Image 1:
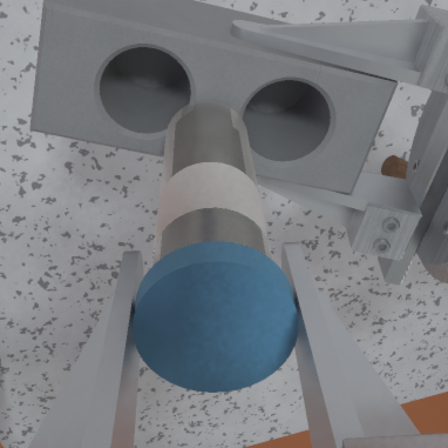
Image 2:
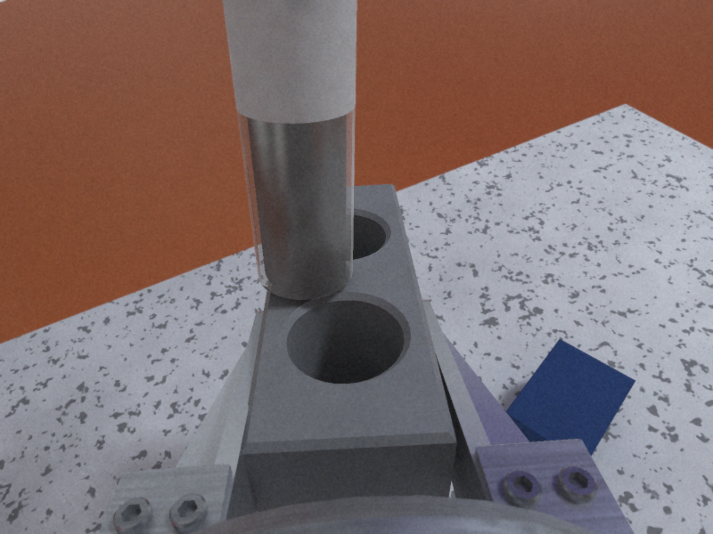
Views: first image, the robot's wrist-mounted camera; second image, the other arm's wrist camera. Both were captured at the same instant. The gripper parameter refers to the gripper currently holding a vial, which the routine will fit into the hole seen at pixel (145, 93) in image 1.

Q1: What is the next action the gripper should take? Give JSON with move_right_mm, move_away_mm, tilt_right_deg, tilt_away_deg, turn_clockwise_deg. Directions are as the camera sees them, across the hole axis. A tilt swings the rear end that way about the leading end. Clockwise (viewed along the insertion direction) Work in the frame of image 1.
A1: {"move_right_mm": -18.0, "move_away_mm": -12.6, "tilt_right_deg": 1, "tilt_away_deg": 3, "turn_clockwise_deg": 0}
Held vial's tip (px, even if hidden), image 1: (206, 138)
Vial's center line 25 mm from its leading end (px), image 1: (208, 176)
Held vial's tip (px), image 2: (305, 273)
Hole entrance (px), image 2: (340, 232)
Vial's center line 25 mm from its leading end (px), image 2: (300, 182)
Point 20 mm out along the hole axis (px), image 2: (336, 167)
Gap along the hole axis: 0.8 mm
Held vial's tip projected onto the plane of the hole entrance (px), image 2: (306, 276)
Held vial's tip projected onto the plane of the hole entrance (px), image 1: (206, 137)
